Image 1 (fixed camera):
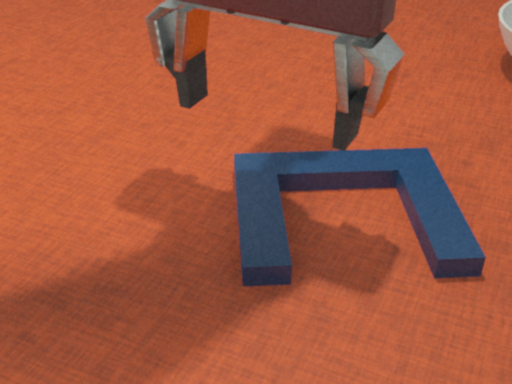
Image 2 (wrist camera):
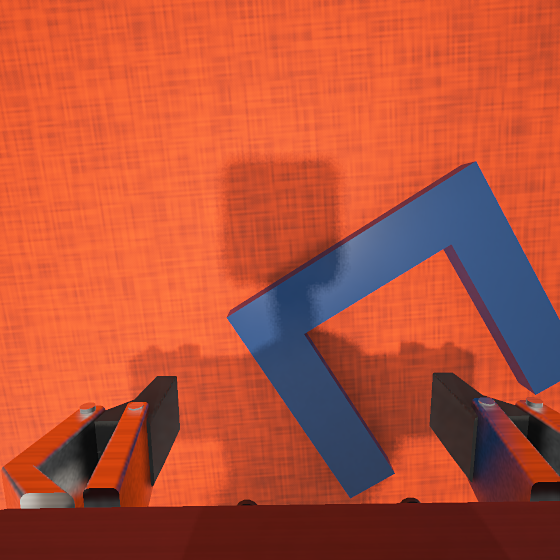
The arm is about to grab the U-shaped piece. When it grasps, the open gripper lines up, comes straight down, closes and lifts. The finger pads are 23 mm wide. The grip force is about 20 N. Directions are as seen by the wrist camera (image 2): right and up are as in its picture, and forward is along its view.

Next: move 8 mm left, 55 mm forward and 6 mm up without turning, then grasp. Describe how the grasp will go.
It's held firmly, and lifts cleanly.
